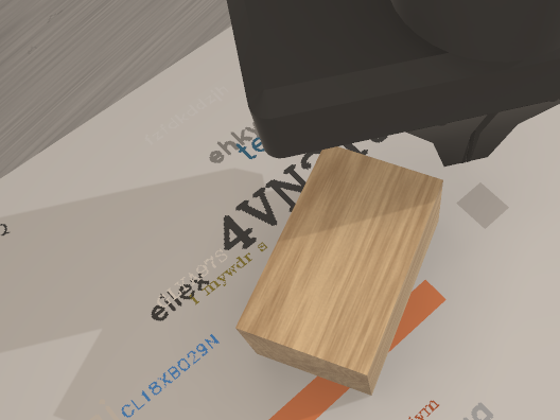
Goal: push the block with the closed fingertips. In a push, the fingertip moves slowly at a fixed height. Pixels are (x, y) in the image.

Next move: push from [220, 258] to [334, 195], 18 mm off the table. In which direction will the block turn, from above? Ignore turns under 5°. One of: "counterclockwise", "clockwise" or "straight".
clockwise

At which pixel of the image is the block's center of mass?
[348, 268]
